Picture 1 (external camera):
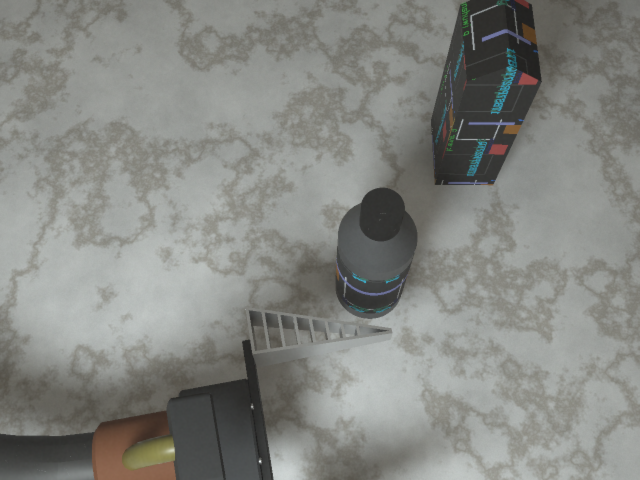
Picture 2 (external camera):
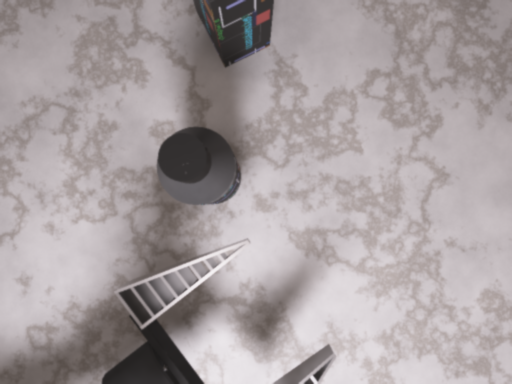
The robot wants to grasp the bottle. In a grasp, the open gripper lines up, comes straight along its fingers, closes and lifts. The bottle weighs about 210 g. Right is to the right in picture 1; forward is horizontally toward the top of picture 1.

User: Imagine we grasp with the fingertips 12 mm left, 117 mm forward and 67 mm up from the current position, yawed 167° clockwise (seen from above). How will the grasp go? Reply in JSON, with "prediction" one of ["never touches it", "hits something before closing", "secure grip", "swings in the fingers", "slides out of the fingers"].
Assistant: {"prediction": "hits something before closing"}
